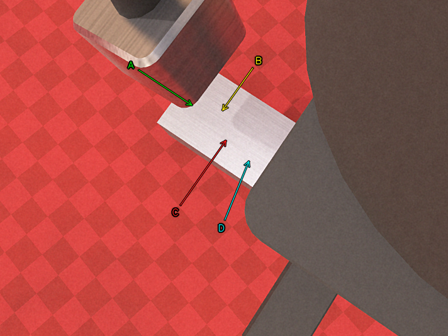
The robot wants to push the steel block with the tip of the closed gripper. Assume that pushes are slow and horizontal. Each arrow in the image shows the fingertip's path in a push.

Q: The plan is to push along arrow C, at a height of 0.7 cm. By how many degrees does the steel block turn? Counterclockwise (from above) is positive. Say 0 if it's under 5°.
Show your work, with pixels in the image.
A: The push goes from (180, 205) to (225, 140).
In the image, it goes mostly up.
The center of mass is at (230, 131).
The push's line passes through the center of mass.
Pushing up, through the center of mass, slides it with almost no turn.
Answer: 0
